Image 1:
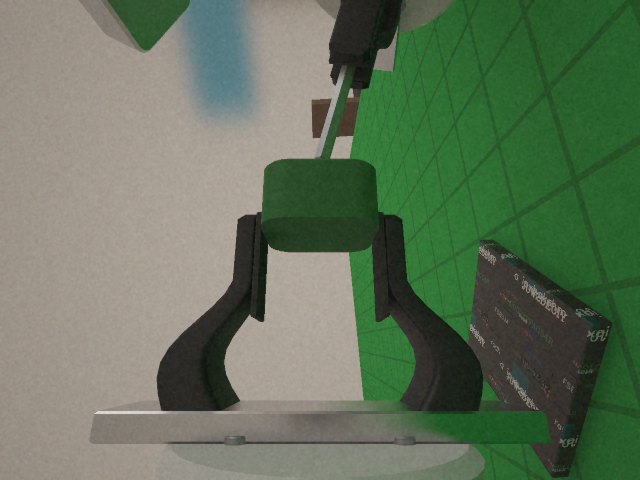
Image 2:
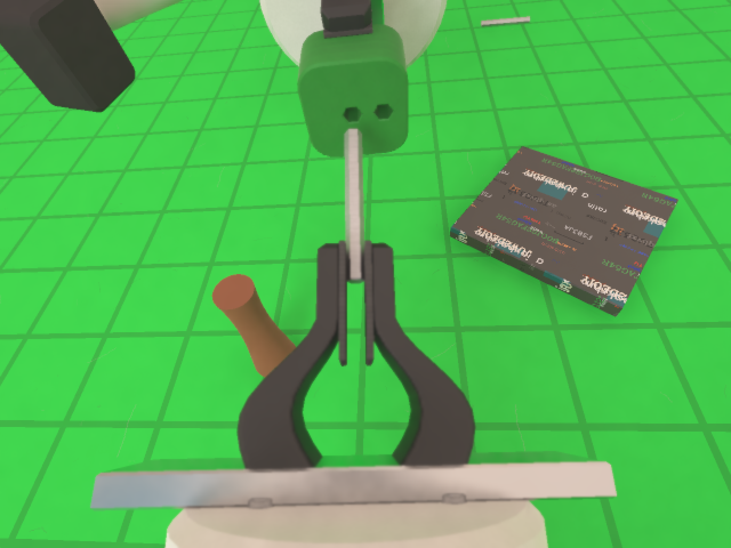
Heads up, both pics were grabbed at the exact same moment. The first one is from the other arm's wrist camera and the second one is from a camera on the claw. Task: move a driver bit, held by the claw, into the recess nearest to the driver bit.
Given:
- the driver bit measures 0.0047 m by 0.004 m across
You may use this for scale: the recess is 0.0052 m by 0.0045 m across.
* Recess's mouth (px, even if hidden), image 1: x=320, y=182
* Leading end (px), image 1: x=321, y=161
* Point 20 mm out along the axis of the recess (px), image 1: x=320, y=123
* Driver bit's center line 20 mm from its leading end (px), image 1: x=337, y=105
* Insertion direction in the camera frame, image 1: [0.00, 0.95, -0.32]
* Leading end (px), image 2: x=353, y=132
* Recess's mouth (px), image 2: x=352, y=115
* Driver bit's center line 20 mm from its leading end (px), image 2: x=354, y=200
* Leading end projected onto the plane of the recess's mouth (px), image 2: x=353, y=115
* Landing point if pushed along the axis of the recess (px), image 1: x=321, y=183
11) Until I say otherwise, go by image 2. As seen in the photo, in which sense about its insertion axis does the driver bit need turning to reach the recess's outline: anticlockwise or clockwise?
anticlockwise
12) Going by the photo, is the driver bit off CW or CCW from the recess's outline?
It's off 6° CW.
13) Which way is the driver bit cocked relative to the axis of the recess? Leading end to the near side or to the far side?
Near side
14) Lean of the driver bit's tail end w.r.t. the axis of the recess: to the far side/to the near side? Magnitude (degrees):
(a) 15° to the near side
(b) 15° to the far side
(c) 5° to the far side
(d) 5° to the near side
b
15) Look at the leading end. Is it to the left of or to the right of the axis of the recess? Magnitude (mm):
0.1 mm right
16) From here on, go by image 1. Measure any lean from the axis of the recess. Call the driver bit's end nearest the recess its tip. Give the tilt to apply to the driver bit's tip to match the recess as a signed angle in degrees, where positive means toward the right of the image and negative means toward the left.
+15°
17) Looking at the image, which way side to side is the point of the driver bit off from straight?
Left
